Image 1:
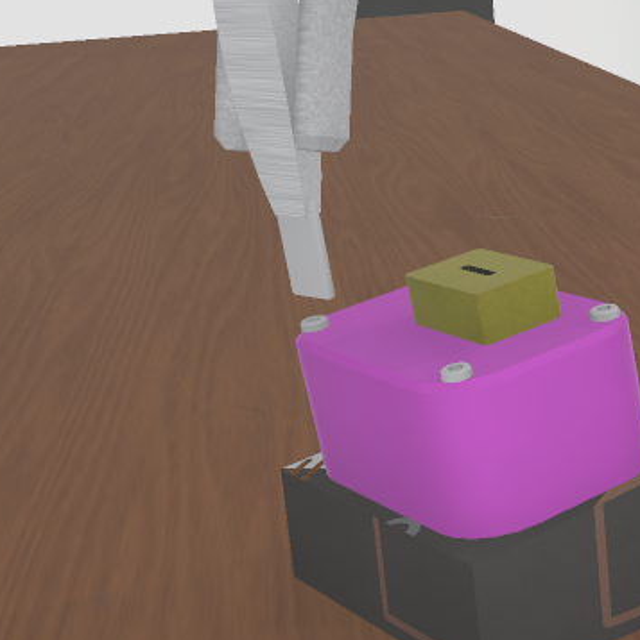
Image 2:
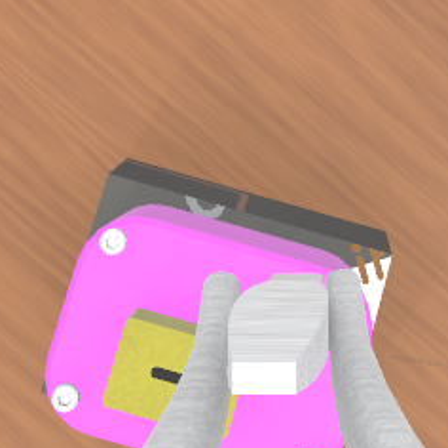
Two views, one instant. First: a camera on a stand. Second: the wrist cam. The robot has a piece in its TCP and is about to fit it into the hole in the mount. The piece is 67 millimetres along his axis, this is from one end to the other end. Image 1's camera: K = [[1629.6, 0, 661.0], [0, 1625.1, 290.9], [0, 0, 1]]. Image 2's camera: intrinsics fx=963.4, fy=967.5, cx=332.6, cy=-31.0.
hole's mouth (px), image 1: [477, 270]
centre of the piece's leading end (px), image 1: [314, 295]
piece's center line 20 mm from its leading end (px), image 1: [290, 175]
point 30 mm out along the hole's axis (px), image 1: [440, 86]
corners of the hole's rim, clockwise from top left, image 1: [457, 268], [467, 264], [498, 272], [488, 276]
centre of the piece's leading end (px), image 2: [297, 277]
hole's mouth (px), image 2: [176, 378]
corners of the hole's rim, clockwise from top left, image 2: [152, 365], [203, 379], [200, 391], [149, 376]
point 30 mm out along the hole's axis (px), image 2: [151, 437]
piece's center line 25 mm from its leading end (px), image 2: [288, 304]
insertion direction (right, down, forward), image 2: [-0.05, 0.15, 0.99]
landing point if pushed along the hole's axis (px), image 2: [297, 277]
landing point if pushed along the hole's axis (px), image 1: [314, 297]
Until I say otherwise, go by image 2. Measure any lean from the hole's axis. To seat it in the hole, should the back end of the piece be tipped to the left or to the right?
right
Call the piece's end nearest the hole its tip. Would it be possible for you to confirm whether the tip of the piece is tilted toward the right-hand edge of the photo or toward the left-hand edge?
It is tilted toward the right-hand edge.
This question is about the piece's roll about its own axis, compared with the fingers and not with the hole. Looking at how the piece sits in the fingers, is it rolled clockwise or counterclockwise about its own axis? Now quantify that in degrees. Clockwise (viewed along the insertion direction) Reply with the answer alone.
0°
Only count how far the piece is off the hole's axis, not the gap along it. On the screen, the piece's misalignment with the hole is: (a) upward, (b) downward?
(a) upward
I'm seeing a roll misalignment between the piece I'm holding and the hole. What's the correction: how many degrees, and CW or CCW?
16° CW
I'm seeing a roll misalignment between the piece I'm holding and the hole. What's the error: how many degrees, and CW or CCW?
16° CCW
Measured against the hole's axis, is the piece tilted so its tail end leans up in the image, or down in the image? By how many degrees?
1° up
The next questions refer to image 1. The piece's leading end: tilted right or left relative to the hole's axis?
left
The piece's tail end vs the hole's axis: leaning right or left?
right
